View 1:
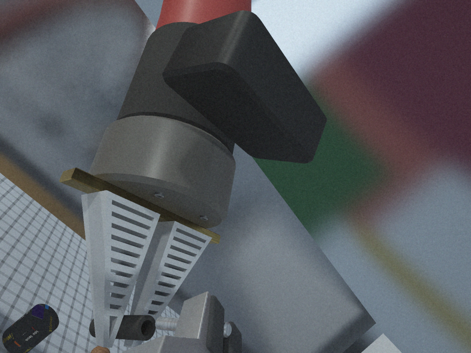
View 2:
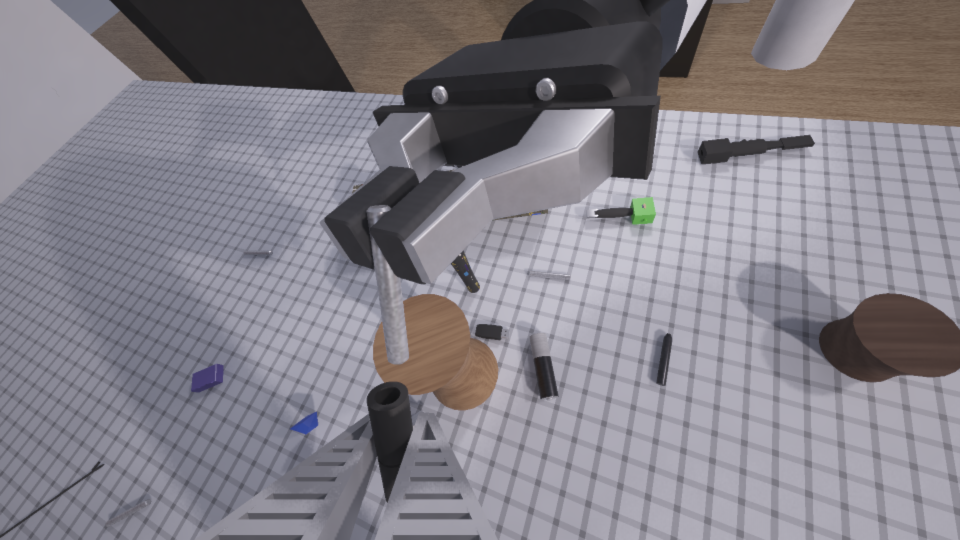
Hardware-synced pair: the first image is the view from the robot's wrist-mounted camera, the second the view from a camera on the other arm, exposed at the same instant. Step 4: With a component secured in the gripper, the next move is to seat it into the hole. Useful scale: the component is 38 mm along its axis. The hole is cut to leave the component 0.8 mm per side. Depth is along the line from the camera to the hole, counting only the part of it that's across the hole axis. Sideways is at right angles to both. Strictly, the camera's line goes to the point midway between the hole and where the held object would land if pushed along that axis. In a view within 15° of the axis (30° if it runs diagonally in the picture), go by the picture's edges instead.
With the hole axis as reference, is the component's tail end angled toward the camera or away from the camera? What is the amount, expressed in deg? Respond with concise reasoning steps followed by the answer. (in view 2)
If it were straight, the component would be seen about 53° from end-on
It's seen about 56° from end-on
Its tail end leans 56 - 53 = 3° away from the camera, so its tip points toward the camera
So: away, 3°
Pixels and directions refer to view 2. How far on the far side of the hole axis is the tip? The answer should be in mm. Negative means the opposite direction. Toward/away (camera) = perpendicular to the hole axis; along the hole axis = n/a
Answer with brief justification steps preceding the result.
View 2: tip at (398,360), hole at (387,395)
View 1: tip at (158,323), hole at (146,327)
Let g be the gap along the axis, d the offset away from view 2's camera, and s the offset to the right in view 2
s ≈ 4.0 mm
In view 2 it looks 7.4 mm out along the axis: 0.75 g + 0.66 d - 0.02 s = 7.4
In view 1 it looks -2.0 mm across the axis (down is positive): 0.96 d + 0.28 s = -2.0
Solving: g = 12.8 mm, d = -3.3 mm
So: -3.3
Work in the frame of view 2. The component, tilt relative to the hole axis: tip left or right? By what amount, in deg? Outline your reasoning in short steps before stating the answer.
Tip at (398,360)
30 mm back along its center line: (383,242)
If it were straight, that would be at (382,244)
The difference has a component of 1.1 px right
At about 4.89 px/mm, that's 1.1 / 4.89 = 0.2 mm
Its tail end leans asin(0.2 / 30) = 0° that way
So: 0°
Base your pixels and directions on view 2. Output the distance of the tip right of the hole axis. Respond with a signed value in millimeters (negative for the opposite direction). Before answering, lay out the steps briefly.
Tip at (398,360), hole at (387,395)
Gap along the axis ≈ 12.8 mm
Pushed straight in, it lands at (404,400)
Its miss has a component of 15.9 px right
Scale that way ≈ 4.0 px/mm
Offset = 15.9 / 4.0 = 4.0 mm
So: 4.0
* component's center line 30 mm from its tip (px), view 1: (212,328)
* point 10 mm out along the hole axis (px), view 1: (161,328)
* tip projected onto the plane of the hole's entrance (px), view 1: (139,322)
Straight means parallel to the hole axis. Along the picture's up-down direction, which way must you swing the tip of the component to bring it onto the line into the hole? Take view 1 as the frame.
Downward
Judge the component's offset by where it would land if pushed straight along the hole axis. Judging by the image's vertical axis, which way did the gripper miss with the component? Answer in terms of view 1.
Up
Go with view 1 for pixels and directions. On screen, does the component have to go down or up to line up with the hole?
Down
